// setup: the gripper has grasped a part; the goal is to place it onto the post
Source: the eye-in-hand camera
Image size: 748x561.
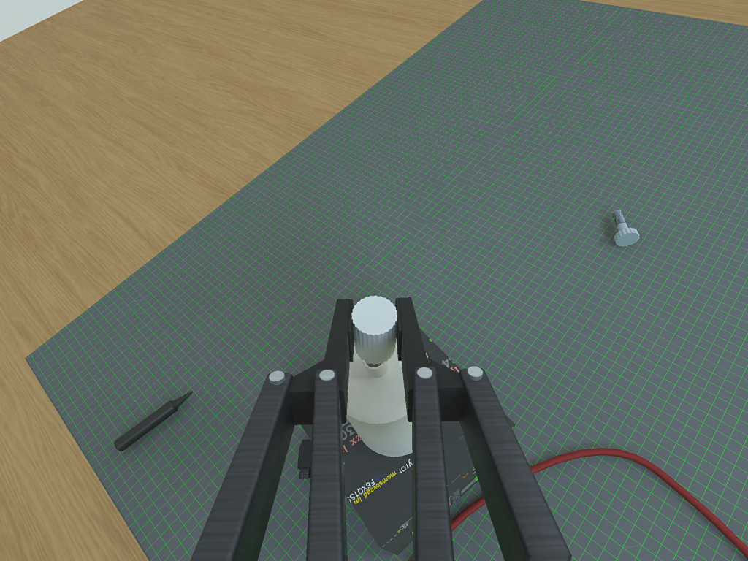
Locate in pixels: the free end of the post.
(374, 358)
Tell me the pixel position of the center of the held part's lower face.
(375, 345)
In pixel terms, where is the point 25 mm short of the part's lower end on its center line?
(374, 315)
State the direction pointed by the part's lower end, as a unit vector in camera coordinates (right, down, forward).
[0.01, 0.57, 0.82]
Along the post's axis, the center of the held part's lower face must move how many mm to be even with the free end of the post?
16 mm
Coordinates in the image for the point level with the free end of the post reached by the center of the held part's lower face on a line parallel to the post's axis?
(380, 361)
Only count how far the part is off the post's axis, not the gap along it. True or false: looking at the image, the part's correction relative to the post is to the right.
False
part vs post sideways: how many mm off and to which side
2 mm, right
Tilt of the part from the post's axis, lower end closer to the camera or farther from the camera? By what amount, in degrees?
Farther, 3°
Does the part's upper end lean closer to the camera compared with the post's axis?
Yes
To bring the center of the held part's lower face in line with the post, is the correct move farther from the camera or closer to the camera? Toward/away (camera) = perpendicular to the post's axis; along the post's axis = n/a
Farther
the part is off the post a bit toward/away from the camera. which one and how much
toward, 2 mm
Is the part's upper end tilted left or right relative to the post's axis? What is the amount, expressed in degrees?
Right, 8°
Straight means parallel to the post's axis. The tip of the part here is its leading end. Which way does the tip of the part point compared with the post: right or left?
Left
